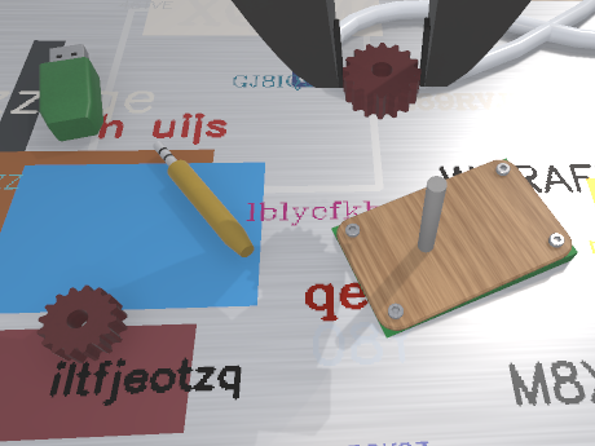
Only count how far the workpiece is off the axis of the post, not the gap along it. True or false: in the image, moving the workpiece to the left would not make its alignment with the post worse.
False

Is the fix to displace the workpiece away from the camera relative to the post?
No
